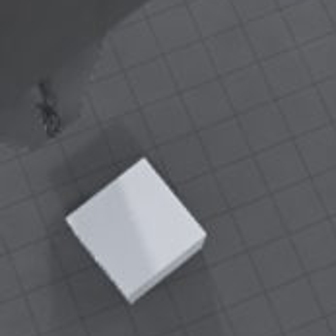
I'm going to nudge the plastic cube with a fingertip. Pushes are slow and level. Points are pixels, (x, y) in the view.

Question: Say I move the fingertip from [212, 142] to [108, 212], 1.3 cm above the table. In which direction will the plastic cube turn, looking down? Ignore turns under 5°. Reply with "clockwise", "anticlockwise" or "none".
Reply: anticlockwise

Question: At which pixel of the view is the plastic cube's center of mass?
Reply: [136, 233]

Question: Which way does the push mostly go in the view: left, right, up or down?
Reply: left
